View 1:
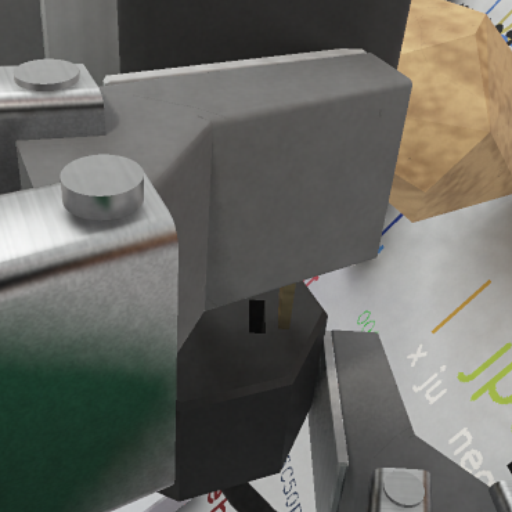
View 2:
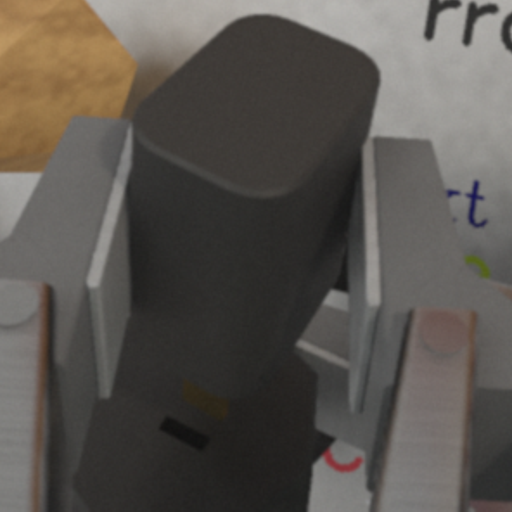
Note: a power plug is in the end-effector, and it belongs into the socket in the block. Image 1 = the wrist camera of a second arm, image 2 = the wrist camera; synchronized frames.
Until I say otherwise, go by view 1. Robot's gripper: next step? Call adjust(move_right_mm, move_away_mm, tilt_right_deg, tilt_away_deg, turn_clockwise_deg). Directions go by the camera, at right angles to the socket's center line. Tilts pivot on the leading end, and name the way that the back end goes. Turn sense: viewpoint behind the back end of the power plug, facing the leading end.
adjust(-3.5, 1.2, 0, 3, -2)
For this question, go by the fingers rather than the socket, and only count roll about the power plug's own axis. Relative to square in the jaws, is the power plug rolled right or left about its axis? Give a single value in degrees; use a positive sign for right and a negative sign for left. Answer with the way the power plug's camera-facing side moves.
-26
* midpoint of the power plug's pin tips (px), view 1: [237, 310]
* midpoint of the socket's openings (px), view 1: [211, 313]
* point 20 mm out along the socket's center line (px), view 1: [218, 192]
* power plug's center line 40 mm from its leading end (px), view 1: [259, 34]
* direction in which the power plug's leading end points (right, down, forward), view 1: [-0.03, 0.79, 0.62]
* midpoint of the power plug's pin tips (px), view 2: [229, 372]
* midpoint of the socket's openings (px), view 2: [208, 395]
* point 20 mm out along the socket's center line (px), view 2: [209, 302]
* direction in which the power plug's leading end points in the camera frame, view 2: [-0.12, 0.81, 0.58]
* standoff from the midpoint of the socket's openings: 1.8 mm
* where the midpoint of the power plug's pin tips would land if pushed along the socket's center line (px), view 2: [229, 380]
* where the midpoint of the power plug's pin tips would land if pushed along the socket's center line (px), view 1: [236, 320]
